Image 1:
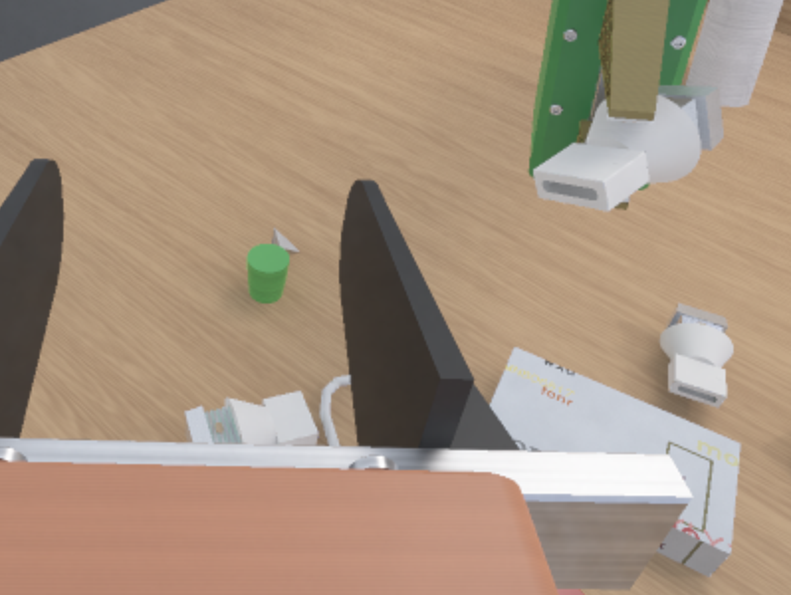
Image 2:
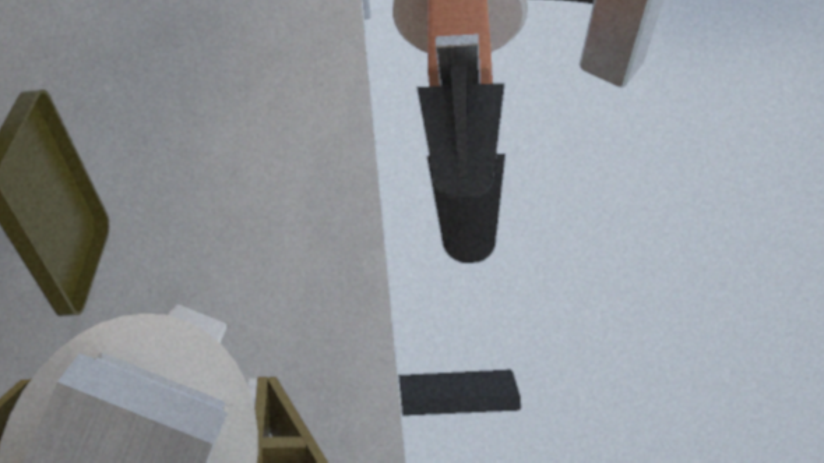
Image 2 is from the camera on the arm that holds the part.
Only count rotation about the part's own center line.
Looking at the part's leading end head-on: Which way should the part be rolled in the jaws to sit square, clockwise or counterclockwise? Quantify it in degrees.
21.7° clockwise
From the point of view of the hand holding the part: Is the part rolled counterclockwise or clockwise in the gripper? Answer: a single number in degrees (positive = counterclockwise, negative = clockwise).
-21.7
